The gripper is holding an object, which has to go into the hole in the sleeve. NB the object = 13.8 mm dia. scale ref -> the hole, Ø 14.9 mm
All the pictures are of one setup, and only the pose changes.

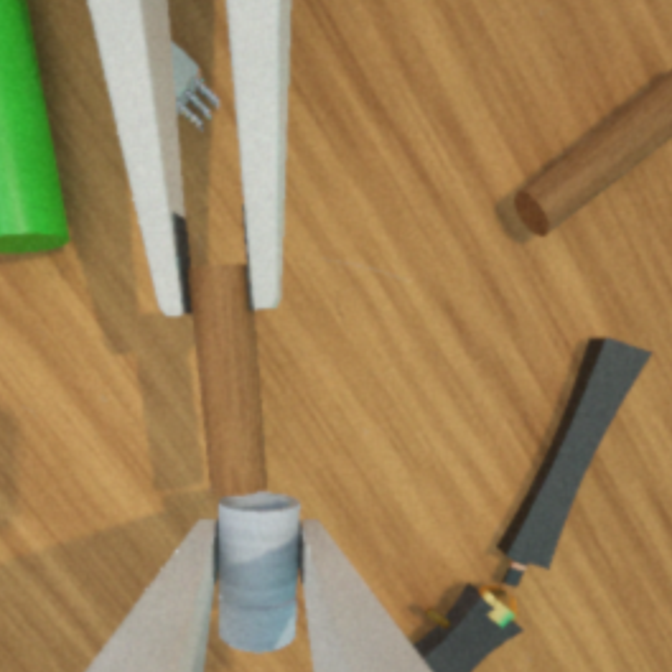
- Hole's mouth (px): [259, 501]

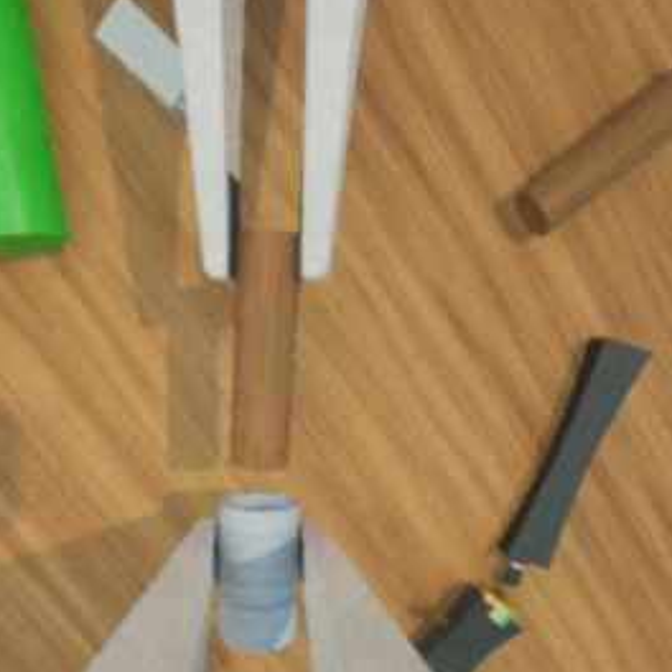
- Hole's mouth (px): [259, 501]

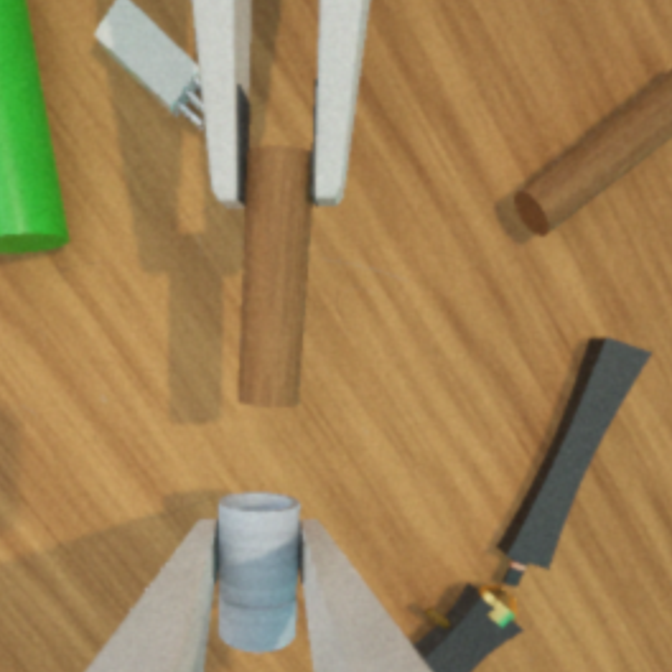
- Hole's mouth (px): [259, 501]

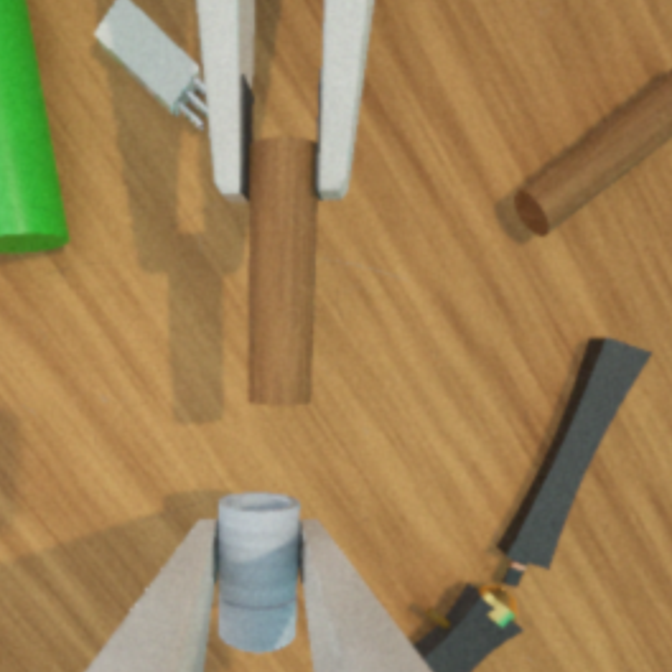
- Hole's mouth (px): [259, 501]

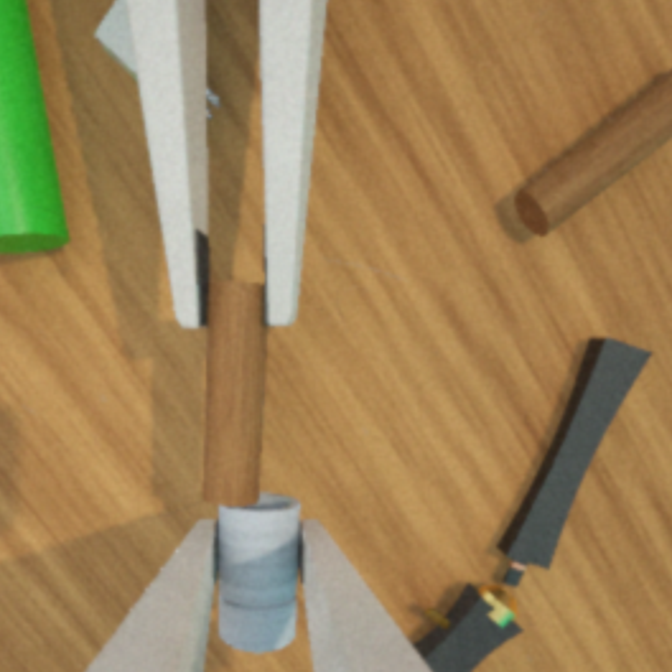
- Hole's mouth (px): [259, 501]
